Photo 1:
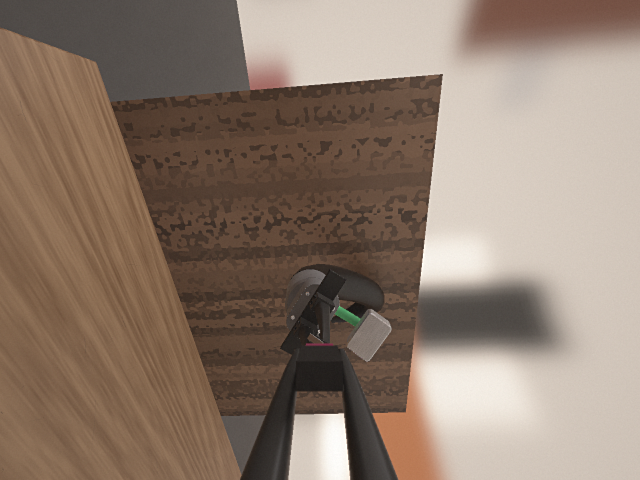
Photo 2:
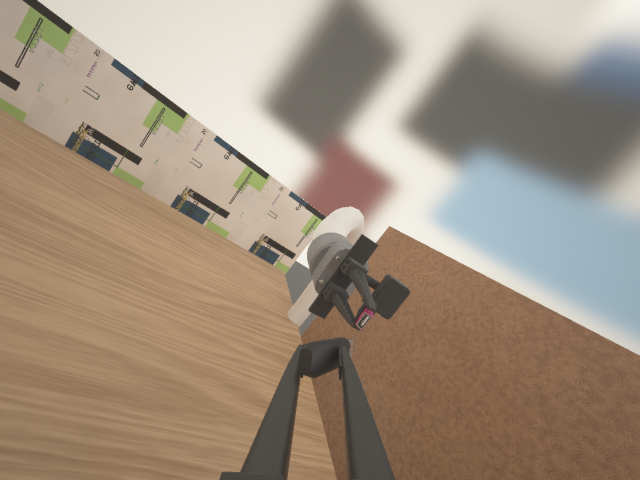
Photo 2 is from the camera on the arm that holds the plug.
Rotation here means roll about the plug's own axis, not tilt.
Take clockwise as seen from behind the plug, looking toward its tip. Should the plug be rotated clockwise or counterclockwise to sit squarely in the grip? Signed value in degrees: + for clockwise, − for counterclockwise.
-7

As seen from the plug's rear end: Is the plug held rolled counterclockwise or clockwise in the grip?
Clockwise

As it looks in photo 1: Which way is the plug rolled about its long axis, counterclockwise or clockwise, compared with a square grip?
Counterclockwise

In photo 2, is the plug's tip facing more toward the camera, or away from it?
Away
